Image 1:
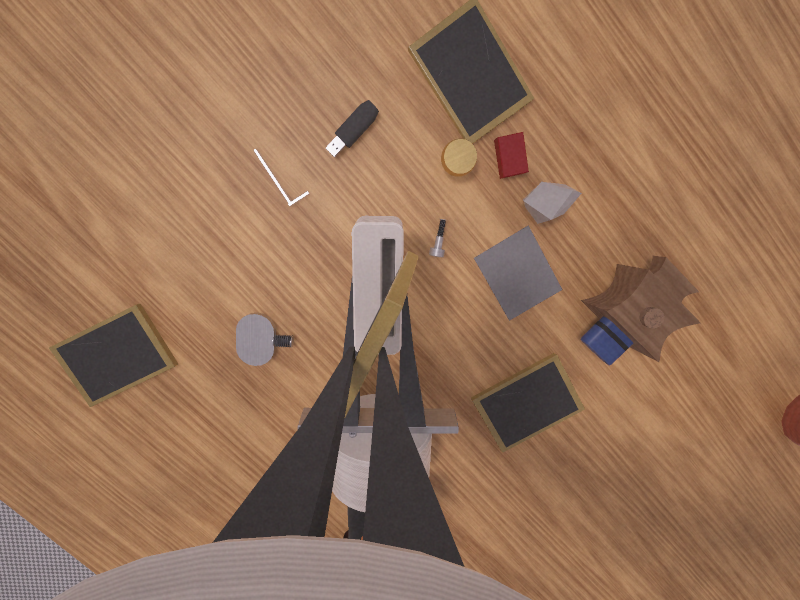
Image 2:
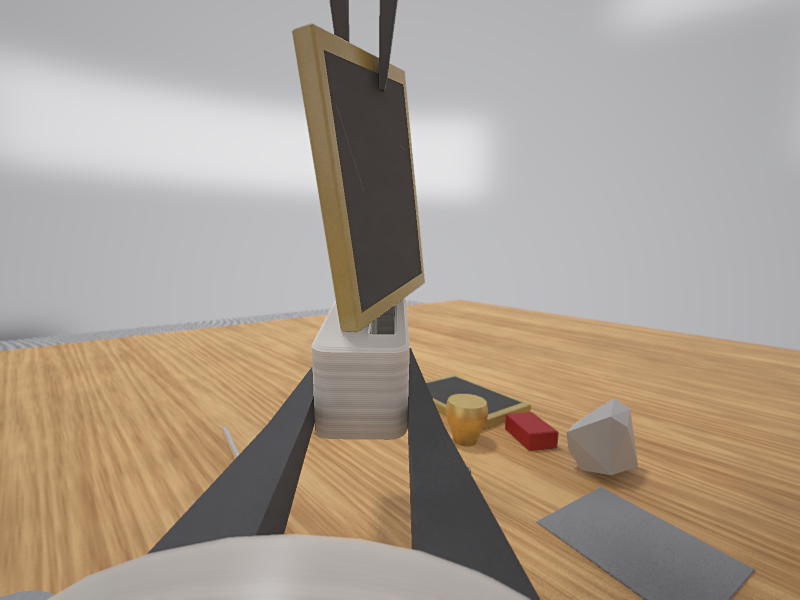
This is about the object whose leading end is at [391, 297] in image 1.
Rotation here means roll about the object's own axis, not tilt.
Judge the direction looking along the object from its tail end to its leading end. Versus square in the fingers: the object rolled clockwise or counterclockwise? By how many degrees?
clockwise, 25 degrees
